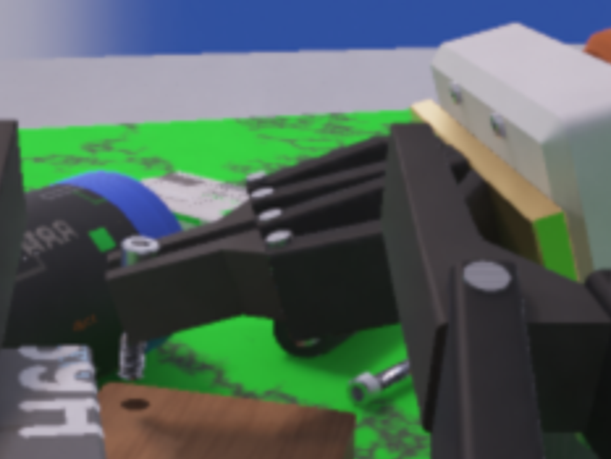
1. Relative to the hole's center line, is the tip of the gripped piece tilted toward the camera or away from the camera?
away
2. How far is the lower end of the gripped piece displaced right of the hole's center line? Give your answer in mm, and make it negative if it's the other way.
-0.9
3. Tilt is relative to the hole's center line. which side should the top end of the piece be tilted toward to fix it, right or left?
left
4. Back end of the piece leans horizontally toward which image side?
Right
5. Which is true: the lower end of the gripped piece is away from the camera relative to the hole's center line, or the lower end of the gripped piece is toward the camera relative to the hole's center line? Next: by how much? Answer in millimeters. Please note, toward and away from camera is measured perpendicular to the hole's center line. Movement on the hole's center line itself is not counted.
toward, 3.1 mm
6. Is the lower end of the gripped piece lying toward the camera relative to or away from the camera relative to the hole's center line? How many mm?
toward, 3.1 mm
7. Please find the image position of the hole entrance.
(135, 404)
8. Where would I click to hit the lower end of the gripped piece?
(131, 375)
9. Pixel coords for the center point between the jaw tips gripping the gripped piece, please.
(117, 298)
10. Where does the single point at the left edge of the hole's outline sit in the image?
(120, 404)
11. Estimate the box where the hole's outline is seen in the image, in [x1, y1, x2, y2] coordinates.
[120, 398, 150, 410]
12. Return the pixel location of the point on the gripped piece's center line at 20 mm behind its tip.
(137, 289)
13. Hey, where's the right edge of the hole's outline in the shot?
(150, 404)
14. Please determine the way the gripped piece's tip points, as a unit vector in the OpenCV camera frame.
[-0.10, 0.93, 0.35]
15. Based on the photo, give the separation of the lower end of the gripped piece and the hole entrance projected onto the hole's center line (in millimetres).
8.3 mm
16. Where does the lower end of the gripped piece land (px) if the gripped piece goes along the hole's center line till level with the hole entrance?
(131, 410)
